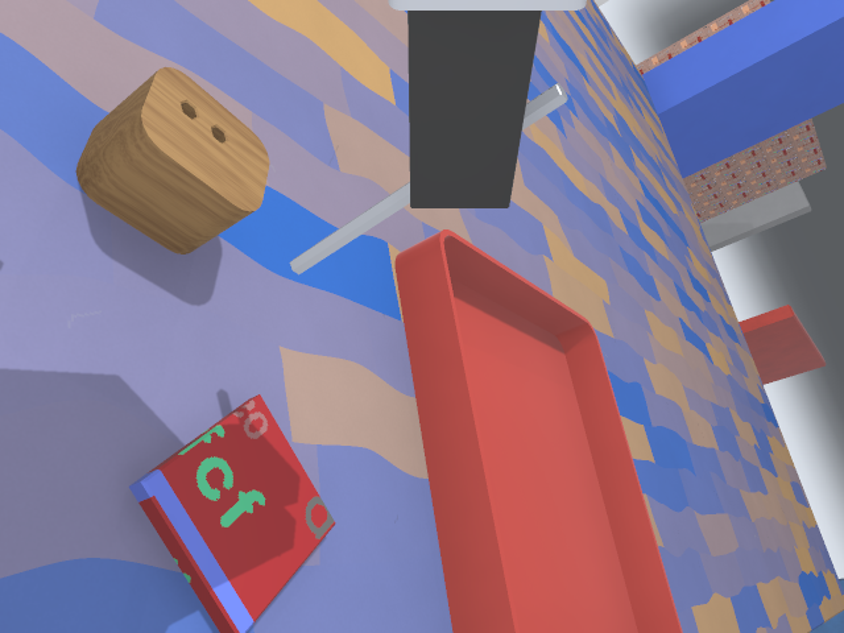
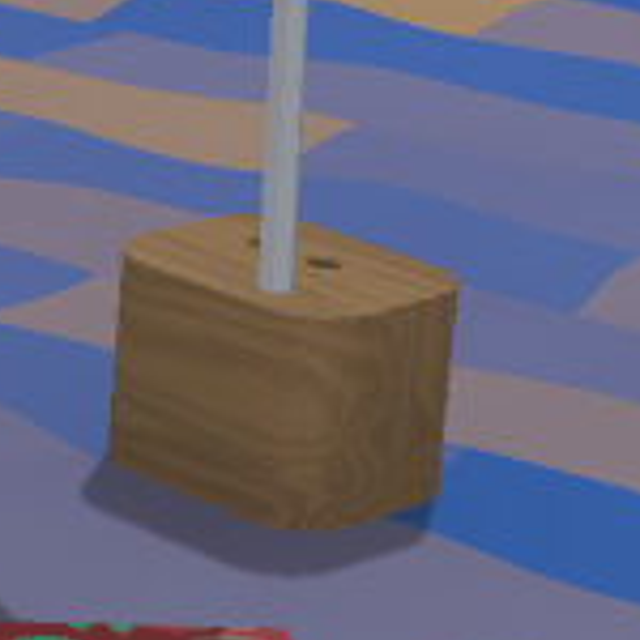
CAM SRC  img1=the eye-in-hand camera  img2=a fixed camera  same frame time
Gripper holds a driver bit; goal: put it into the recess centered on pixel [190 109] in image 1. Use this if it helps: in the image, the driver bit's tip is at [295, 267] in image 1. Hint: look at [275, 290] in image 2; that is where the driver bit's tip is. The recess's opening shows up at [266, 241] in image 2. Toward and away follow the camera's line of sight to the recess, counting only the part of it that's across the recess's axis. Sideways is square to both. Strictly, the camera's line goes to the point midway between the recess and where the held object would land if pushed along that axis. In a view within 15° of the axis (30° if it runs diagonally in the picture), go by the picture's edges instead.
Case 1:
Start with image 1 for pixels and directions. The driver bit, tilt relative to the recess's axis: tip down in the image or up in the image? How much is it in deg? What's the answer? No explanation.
down, 3°

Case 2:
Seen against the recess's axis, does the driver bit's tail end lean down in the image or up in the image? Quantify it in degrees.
up, 3°

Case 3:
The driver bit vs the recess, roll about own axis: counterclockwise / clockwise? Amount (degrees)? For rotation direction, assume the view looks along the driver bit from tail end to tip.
Unclear from this view: somewhere between 17° clockwise and 13° counterclockwise. A closer look or another angle would help.

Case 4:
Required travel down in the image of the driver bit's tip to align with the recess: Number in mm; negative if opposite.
-40.8

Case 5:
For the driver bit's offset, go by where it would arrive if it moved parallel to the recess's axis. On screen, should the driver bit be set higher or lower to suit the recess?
higher
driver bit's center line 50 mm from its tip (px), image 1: [476, 148]
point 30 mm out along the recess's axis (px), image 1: [281, 36]
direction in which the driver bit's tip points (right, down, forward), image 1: [-0.76, 0.40, 0.51]
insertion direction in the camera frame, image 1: [-0.80, 0.37, 0.48]
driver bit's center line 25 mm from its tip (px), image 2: [288, 53]
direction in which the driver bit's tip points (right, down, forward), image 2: [0.00, 0.96, 0.28]
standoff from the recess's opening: 8.6 mm
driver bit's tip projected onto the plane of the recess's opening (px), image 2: [268, 368]
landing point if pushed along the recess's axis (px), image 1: [268, 282]

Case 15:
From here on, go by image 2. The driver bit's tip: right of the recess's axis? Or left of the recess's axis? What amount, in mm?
right, 1.4 mm

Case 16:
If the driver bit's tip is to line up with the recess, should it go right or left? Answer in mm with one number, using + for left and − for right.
+1.4
